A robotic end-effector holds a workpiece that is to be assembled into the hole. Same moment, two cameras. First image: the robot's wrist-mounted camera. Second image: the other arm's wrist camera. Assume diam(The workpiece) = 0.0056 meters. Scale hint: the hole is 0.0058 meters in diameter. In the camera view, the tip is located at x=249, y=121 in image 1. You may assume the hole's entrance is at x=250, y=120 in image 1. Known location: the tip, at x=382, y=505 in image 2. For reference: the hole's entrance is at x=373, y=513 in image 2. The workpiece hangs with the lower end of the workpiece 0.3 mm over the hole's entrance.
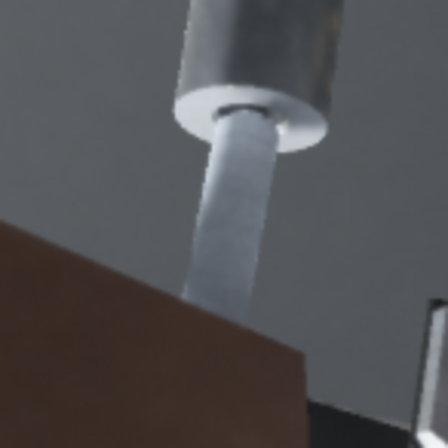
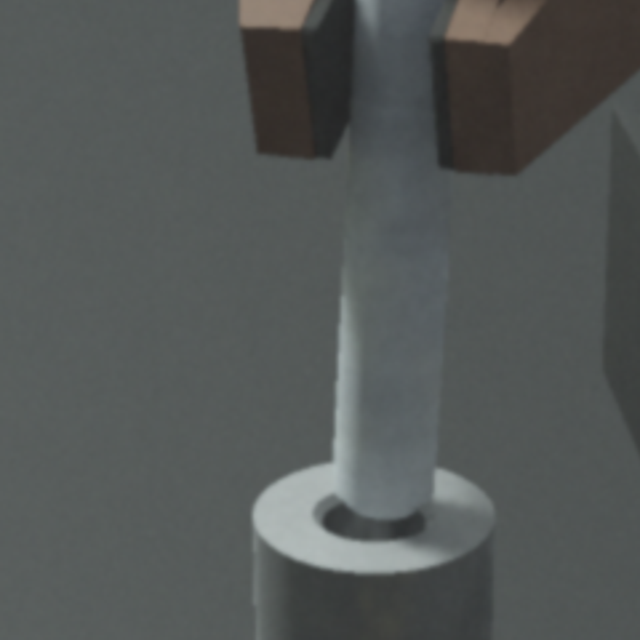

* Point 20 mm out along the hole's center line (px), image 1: x=217, y=338
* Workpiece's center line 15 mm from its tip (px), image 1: x=220, y=278
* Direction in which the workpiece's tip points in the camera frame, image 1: [0.19, -0.95, 0.26]
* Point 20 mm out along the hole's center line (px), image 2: x=373, y=175
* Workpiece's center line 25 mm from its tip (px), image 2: x=406, y=66
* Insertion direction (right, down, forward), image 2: [0.04, 0.91, 0.41]
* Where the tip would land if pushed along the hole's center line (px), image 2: x=382, y=510
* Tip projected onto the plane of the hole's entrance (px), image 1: x=250, y=117
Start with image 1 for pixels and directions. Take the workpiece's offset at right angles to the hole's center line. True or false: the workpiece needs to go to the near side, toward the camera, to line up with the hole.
False
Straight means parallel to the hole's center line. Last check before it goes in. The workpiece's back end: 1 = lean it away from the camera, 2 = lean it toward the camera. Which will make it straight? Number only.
1
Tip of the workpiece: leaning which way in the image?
Right
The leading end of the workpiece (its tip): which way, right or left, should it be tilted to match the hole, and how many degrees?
Left, 2°
